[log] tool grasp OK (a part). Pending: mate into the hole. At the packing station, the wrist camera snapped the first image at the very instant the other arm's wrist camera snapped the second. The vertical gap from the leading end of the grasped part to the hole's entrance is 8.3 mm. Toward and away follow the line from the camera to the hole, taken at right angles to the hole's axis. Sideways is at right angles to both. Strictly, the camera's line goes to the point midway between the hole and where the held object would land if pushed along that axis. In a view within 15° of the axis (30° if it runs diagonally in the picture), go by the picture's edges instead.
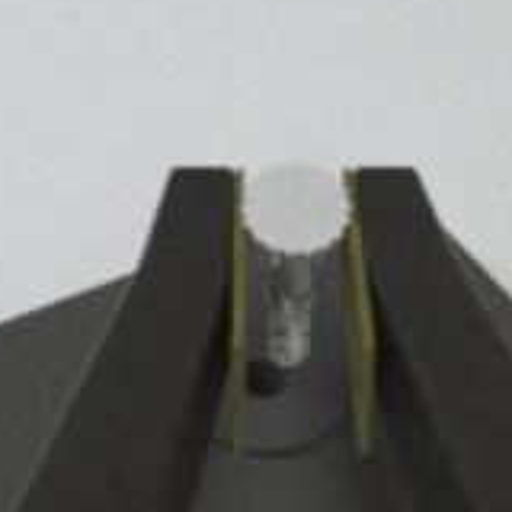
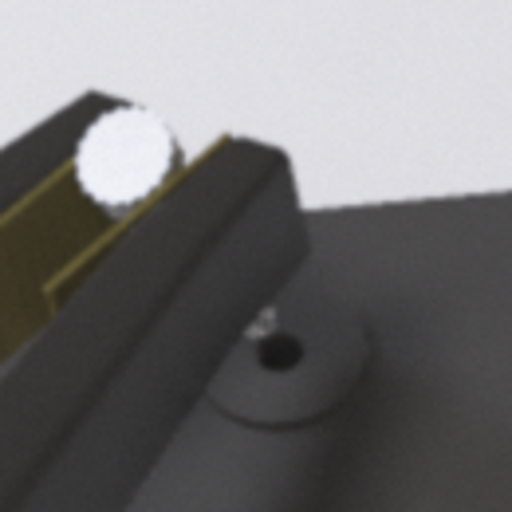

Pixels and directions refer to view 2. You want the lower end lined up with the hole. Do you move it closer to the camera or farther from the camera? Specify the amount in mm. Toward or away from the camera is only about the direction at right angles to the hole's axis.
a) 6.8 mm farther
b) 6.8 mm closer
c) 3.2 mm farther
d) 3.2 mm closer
c
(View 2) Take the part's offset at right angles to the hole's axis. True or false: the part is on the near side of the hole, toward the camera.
True
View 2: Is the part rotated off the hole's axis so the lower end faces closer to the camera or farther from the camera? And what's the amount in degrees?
5.4° farther
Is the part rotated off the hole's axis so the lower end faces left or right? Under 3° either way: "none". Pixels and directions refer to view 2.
Right
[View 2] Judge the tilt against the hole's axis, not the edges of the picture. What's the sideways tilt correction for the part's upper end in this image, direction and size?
Right, 14.3°
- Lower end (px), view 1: (288, 347)
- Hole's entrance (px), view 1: (262, 377)
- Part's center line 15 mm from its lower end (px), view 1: (292, 274)
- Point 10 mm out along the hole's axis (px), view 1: (273, 313)
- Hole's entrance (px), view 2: (279, 351)
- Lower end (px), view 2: (260, 320)
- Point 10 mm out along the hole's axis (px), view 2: (255, 281)
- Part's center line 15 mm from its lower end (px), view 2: (188, 233)
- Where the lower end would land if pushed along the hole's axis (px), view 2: (280, 376)
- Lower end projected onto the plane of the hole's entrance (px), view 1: (278, 399)
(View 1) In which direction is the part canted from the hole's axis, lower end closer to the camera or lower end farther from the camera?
Farther
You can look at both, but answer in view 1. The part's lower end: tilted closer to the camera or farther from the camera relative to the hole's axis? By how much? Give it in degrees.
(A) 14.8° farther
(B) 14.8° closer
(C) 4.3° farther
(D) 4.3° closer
A
